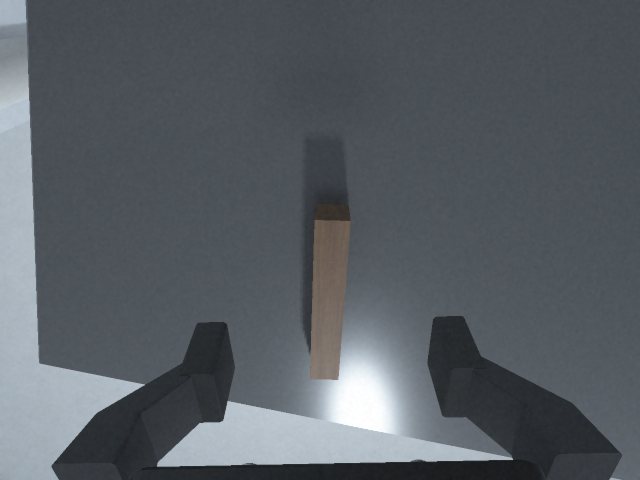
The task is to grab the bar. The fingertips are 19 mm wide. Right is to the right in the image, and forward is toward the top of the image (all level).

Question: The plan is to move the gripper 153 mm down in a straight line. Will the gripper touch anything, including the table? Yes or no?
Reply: No
